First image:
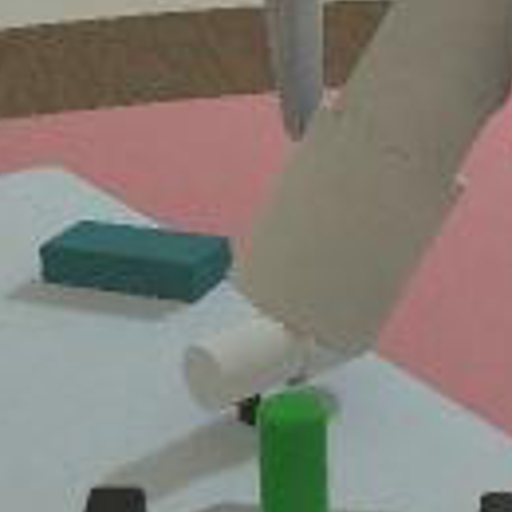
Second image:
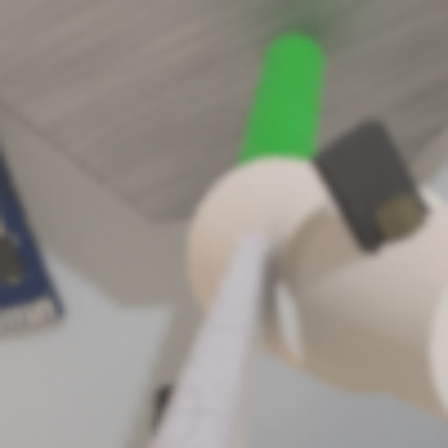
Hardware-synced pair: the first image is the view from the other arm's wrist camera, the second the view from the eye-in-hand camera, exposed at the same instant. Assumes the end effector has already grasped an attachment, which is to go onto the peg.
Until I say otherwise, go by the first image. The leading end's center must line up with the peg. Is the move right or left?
Left

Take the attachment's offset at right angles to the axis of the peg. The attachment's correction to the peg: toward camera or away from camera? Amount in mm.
Away from camera, 0.8 mm.

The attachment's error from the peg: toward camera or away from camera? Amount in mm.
Toward camera, 0.8 mm.

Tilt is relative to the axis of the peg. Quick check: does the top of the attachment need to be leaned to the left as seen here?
Yes.

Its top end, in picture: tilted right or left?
right

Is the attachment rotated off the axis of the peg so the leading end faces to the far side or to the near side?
Near side

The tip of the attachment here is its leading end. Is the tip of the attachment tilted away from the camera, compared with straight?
No
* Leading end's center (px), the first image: (298, 311)
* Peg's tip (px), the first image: (291, 405)
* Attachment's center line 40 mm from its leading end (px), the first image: (464, 20)
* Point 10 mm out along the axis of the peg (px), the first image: (289, 333)
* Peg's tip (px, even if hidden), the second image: (270, 198)
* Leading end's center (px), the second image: (274, 251)
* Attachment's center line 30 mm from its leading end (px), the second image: (415, 299)
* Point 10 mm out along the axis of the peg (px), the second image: (264, 233)
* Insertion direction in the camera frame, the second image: [0.00, -0.25, 0.97]
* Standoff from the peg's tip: 13.3 mm
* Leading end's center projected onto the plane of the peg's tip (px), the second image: (282, 202)
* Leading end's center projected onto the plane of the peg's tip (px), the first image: (300, 408)

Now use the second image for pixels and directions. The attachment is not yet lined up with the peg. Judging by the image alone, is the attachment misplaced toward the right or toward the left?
Toward the right

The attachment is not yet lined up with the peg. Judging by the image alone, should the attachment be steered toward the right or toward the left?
Toward the left
